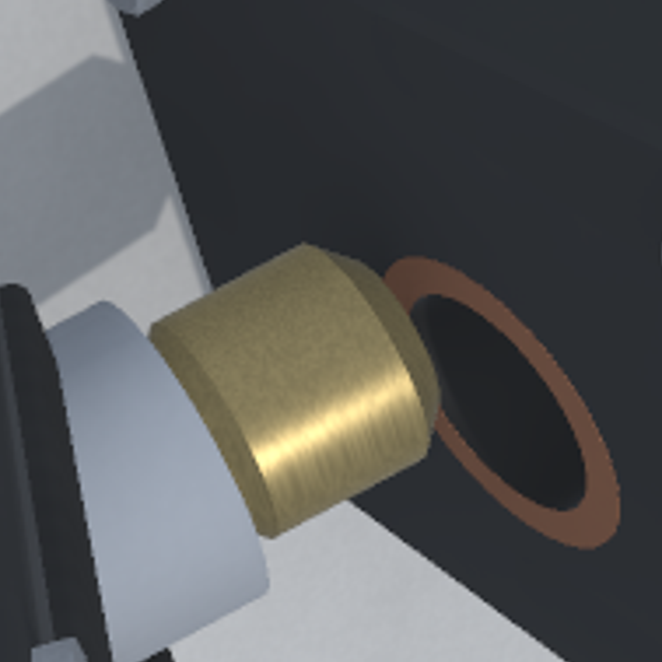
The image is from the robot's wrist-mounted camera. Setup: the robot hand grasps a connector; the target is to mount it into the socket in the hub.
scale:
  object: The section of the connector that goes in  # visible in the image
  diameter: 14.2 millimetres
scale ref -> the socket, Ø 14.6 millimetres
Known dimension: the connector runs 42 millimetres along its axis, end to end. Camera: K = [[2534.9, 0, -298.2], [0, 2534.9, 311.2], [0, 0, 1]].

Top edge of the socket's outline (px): [418, 298]
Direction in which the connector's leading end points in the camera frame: [0.88, -0.47, 0.05]

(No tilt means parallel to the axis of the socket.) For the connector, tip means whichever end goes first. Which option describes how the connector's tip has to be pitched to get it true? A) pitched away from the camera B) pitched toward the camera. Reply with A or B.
A

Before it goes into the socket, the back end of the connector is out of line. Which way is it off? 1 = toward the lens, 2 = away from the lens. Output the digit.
2
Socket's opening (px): [495, 402]
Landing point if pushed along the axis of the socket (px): [415, 318]
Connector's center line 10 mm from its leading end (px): [240, 415]
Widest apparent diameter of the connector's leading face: 172 px
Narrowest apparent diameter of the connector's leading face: 47 px

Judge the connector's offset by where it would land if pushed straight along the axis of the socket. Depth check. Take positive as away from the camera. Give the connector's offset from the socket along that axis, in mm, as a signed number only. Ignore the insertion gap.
+2

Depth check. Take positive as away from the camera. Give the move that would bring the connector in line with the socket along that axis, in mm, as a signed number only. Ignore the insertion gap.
-2
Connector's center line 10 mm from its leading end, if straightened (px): [253, 426]
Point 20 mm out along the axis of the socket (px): [213, 593]
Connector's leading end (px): [390, 335]

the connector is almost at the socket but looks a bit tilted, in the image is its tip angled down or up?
its tip is angled down.

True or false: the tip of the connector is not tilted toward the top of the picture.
True
